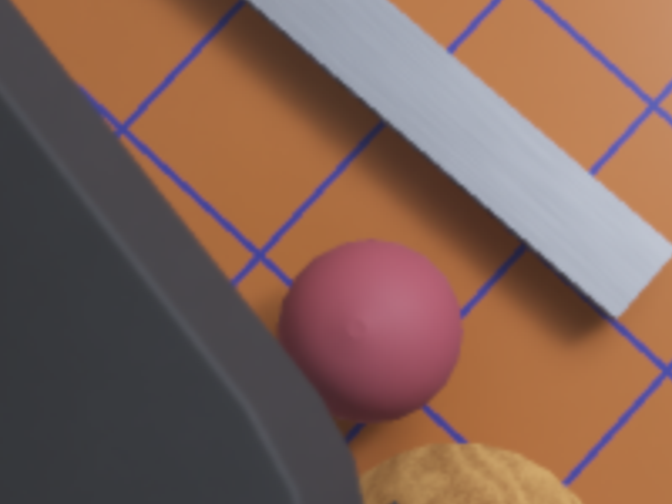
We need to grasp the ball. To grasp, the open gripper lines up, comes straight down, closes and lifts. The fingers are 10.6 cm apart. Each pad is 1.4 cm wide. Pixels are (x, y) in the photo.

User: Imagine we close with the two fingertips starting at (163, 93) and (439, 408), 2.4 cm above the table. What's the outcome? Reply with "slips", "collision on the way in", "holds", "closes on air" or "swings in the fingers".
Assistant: holds
